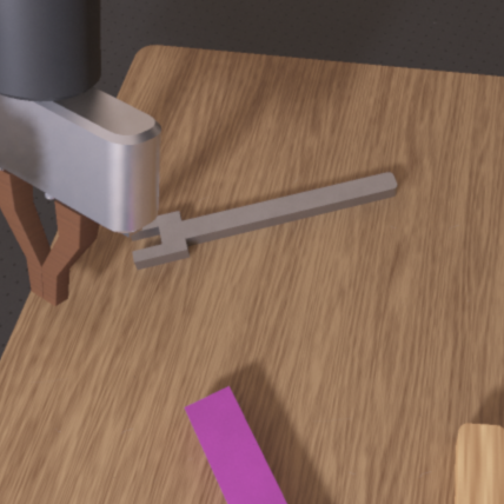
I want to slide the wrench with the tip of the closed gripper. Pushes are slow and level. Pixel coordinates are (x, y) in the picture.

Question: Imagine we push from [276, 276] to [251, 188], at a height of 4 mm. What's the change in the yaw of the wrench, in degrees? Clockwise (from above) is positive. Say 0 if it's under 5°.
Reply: -23
